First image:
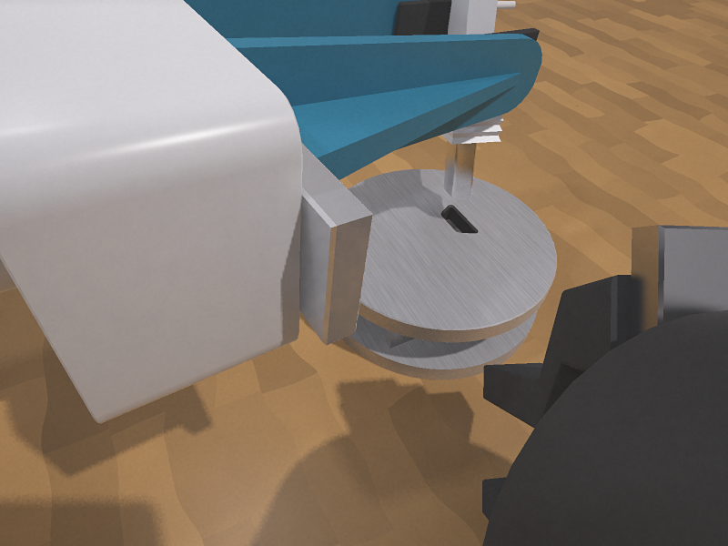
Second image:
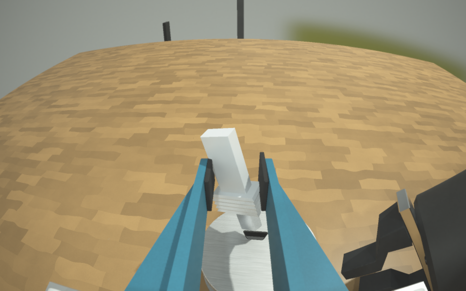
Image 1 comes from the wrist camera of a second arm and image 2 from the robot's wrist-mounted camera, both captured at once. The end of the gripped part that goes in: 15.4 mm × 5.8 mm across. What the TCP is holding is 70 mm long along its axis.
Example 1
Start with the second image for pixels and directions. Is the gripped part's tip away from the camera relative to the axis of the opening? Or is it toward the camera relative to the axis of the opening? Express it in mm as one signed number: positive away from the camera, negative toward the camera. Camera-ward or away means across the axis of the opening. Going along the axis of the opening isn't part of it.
+0.1
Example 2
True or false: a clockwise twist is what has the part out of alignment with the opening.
True
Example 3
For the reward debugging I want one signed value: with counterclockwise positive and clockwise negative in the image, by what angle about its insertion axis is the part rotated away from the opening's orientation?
-17°
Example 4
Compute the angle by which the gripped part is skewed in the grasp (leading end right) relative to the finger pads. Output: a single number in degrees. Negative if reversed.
+15
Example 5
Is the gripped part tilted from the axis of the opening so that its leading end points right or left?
right
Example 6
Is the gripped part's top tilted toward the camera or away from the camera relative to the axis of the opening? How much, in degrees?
away, 5°
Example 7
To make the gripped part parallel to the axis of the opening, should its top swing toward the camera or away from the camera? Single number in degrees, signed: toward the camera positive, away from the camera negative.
+5
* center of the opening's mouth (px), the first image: [457, 220]
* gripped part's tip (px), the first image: [455, 192]
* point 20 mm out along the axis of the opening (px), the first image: [468, 172]
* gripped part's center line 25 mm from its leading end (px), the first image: [462, 116]
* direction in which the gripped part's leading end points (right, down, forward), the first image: [0.01, 0.86, 0.51]
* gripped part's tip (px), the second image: [249, 227]
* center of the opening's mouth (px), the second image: [255, 235]
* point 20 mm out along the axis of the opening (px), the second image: [256, 217]
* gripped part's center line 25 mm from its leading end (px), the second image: [240, 199]
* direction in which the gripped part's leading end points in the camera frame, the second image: [0.26, 0.84, 0.47]
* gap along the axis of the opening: 9.4 mm
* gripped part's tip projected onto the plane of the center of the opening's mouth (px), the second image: [249, 234]
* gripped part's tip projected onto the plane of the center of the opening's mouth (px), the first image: [450, 213]
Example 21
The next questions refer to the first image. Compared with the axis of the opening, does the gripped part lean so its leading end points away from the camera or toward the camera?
toward
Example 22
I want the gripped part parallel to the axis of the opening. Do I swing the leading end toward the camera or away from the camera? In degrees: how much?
away, 14°
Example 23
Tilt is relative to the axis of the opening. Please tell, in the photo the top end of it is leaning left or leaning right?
left
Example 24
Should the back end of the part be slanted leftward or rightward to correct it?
It should be slanted rightward.
